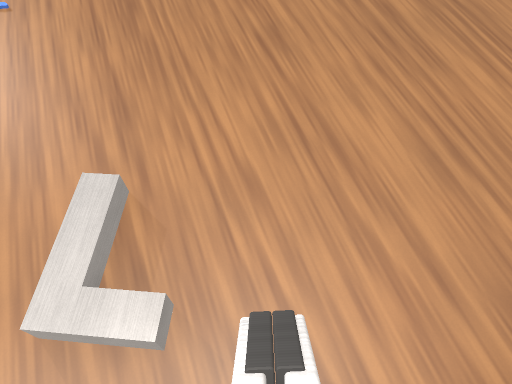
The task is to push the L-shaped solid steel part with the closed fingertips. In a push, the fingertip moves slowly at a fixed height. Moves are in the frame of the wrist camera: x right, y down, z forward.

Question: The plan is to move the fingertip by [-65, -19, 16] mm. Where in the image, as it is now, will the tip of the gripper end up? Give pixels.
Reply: [118, 278]

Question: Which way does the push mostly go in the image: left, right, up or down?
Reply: left

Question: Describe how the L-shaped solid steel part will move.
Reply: It slides along with almost no turn.
